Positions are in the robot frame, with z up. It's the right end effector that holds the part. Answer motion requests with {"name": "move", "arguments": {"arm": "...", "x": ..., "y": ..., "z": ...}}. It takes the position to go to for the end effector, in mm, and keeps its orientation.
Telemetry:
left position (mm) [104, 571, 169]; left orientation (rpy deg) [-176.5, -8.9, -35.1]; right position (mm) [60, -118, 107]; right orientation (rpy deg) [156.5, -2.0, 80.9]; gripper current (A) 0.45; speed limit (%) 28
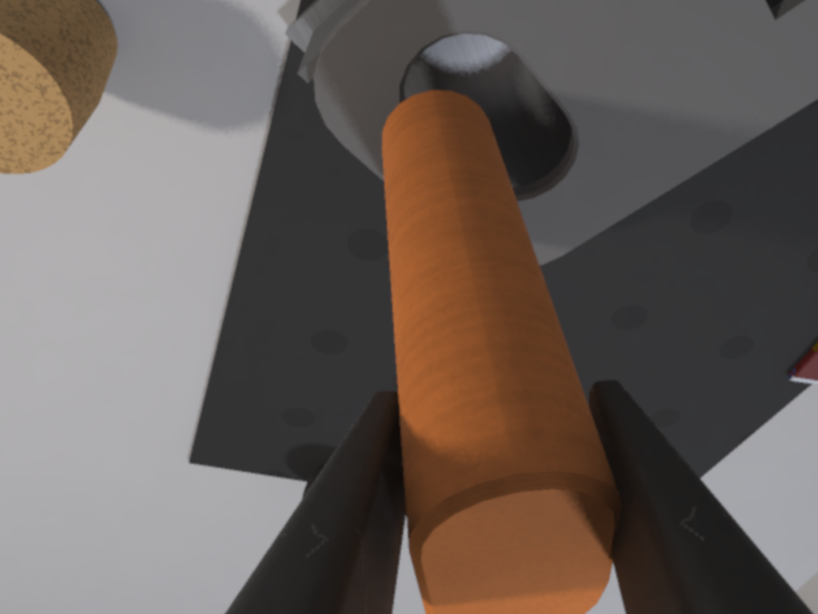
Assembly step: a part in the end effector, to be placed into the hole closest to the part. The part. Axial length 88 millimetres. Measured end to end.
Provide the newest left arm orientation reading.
[-176.5, -8.9, -35.1]

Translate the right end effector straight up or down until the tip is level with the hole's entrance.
{"name": "move", "arguments": {"arm": "right", "x": 60, "y": -118, "z": 99}}
